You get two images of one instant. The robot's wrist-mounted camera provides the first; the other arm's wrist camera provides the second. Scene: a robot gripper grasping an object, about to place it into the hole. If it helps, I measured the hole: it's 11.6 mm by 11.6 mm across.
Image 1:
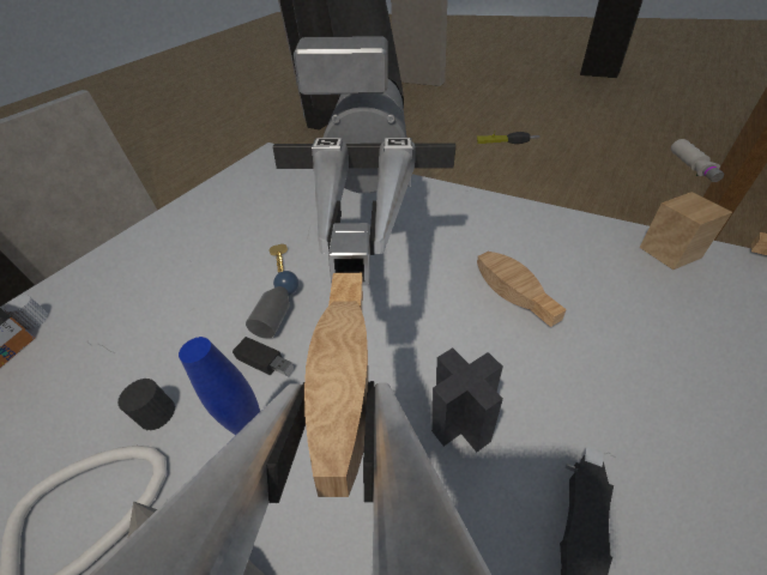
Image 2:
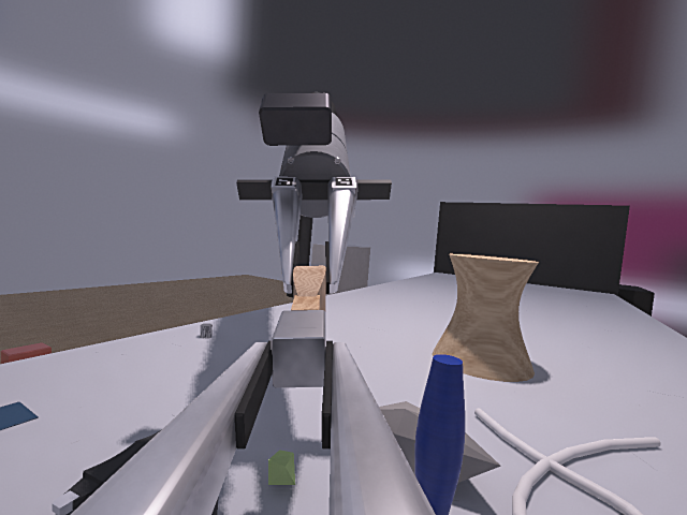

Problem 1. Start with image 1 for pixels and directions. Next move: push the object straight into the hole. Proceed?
Yes. It's lined up and straight, so guide it straight in.

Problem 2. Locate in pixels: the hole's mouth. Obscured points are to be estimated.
[349, 270]

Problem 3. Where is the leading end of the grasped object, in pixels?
[348, 283]

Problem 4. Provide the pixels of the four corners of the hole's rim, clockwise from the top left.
[333, 258], [363, 258], [364, 282], [335, 282]

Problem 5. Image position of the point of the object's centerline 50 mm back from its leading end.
[339, 396]

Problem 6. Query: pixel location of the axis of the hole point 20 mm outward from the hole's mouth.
[346, 304]

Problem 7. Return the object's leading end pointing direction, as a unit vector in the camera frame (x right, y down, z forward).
[0.00, -0.62, 0.78]

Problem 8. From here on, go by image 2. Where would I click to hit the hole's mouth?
[303, 330]

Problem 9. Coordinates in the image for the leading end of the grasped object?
[305, 322]

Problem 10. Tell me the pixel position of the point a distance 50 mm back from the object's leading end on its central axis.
[310, 287]

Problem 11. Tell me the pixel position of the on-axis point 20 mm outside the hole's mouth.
[306, 312]

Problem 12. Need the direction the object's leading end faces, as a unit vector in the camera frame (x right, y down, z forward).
[0.03, 0.18, -0.98]

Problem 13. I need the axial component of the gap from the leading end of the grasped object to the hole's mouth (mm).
8.4 mm

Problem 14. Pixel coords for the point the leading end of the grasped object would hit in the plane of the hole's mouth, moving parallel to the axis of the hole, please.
[303, 330]

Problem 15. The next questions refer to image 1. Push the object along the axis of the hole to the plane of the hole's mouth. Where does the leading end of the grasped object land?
[349, 270]
